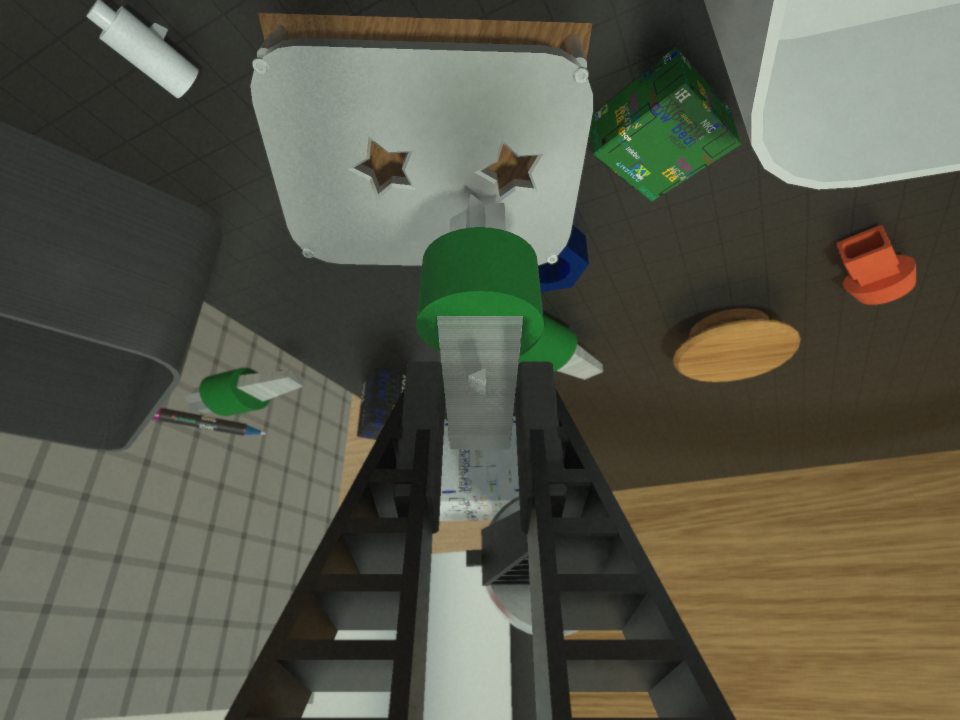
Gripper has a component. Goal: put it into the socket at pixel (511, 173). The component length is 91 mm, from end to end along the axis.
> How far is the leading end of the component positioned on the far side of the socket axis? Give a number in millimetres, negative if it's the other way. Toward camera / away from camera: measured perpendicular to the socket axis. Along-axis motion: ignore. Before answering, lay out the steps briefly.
Leading end at (480, 217), socket at (511, 173)
Gap along the axis ≈ 8.6 mm
Pushed straight in, it lands at (480, 202)
Its miss has a component of 28.0 px farther from the camera
Scale that way ≈ 2.56 px/mm
Offset = 28.0 / 2.56 = 10.9 mm
So: 10.9
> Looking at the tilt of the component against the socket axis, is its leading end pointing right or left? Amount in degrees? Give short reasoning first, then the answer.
Leading end at (480, 217)
50 mm back along its center line: (480, 321)
If it were straight, that would be at (480, 321)
The difference has a component of 0.0 px left
At about 3.51 px/mm, that's 0.0 / 3.51 = 0.0 mm
Its tail end leans asin(0.0 / 50) = 0° that way
So: 0°
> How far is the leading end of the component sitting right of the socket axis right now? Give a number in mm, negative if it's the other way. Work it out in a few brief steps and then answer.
Leading end at (480, 217), socket at (511, 173)
Gap along the axis ≈ 8.6 mm
Pushed straight in, it lands at (480, 202)
Its miss has a component of 32.0 px left
Scale that way ≈ 2.9 px/mm
Offset = 32.0 / 2.9 = 11.0 mm
So: -11.0
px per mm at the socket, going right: 3.0
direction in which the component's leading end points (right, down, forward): [0.00, -0.76, 0.65]
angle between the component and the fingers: 0°
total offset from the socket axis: 15.5 mm
